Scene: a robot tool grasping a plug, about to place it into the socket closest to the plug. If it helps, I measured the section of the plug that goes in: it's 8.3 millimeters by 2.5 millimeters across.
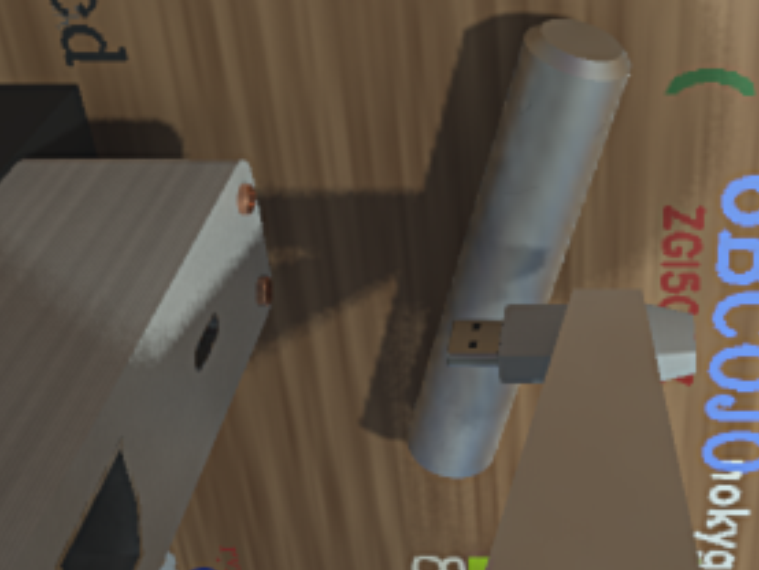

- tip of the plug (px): [450, 343]
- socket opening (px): [206, 342]
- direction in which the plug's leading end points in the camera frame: [-1.00, 0.00, 0.00]
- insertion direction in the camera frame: [-1.00, -0.01, -0.01]
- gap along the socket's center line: 32.2 mm
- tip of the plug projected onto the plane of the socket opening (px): [209, 342]
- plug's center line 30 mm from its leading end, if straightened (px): [673, 343]

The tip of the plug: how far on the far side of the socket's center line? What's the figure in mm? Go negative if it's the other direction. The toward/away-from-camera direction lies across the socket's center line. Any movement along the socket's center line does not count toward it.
1.1

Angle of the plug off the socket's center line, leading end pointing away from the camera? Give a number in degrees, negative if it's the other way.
1

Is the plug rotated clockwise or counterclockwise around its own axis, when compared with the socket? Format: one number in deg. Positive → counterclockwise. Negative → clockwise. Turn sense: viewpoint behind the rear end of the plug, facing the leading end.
0

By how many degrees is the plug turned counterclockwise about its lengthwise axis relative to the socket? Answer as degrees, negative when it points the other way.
0
